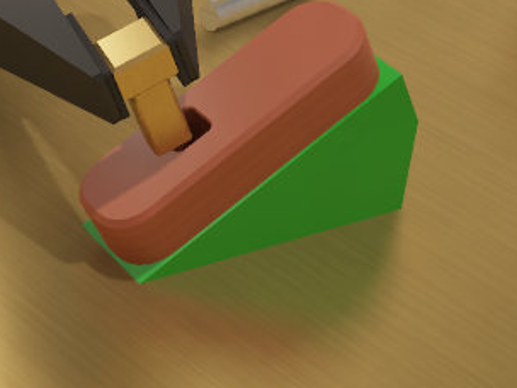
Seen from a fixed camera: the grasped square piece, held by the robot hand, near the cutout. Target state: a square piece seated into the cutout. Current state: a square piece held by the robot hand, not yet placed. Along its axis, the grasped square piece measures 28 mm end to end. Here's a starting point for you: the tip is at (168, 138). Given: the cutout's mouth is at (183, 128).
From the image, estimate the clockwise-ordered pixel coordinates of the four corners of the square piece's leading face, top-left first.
(146, 137), (177, 120), (191, 139), (159, 156)

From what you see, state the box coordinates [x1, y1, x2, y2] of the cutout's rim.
[154, 104, 213, 153]

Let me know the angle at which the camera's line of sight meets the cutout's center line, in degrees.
48 degrees

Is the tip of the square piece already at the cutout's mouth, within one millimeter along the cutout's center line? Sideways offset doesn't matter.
yes

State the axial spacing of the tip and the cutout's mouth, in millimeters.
1 mm

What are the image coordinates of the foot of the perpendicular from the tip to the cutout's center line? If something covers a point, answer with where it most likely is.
(182, 126)

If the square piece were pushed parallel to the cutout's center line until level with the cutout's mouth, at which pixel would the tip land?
(169, 140)

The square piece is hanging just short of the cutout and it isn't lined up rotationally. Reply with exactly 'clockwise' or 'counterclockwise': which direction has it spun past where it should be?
clockwise

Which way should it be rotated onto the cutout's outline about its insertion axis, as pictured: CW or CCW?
CCW

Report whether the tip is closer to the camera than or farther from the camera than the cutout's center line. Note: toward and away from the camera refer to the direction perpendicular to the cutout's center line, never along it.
closer

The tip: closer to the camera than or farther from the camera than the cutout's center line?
closer

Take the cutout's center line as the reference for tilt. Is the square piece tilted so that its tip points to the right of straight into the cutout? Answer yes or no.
no
